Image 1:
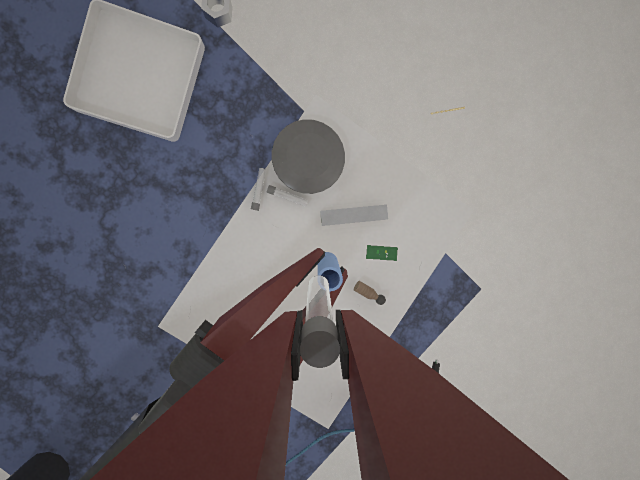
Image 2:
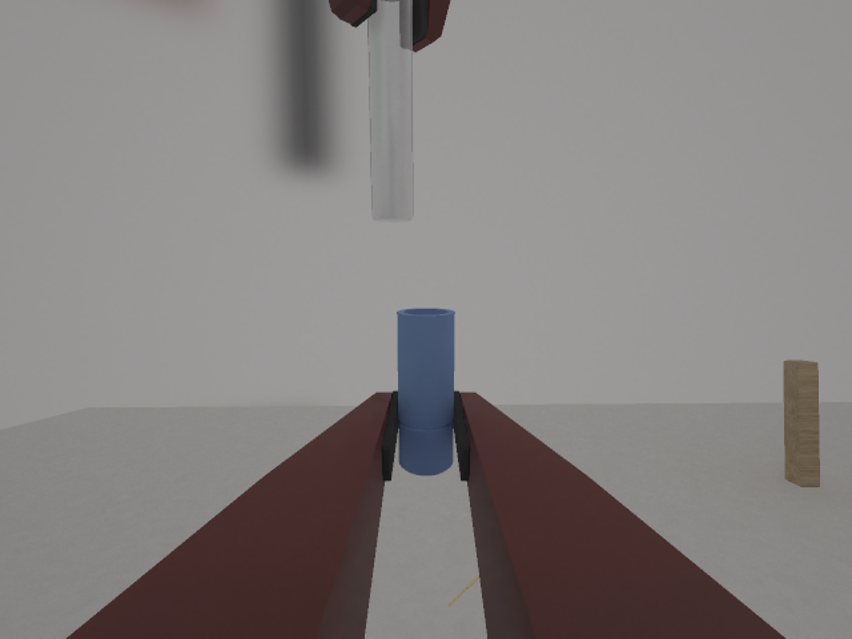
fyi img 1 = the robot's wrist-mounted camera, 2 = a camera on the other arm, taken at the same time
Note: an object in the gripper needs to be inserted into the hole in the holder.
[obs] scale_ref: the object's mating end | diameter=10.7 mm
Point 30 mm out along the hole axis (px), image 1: (332, 296)
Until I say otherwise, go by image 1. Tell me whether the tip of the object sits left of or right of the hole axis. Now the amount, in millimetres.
7 mm left
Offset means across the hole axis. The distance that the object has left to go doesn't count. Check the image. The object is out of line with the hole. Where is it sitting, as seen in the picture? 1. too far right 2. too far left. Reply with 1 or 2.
2
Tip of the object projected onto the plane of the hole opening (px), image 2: (393, 312)
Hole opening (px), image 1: (330, 279)
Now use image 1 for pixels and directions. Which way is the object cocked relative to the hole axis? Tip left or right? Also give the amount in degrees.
0 degrees
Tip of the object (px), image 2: (392, 220)
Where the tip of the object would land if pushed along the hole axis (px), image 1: (318, 272)
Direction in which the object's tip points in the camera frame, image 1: [-0.01, -0.17, 0.98]
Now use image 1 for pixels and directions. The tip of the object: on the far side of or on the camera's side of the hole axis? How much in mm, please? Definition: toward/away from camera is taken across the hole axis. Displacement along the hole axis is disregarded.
5 mm to the camera's side
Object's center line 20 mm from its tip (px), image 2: (391, 137)
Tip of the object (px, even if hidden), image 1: (318, 284)
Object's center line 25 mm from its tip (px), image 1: (318, 302)
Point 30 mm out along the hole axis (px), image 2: (426, 195)
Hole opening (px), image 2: (426, 311)
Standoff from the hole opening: 24 mm
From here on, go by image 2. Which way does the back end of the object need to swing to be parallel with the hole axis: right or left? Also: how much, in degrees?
0 degrees
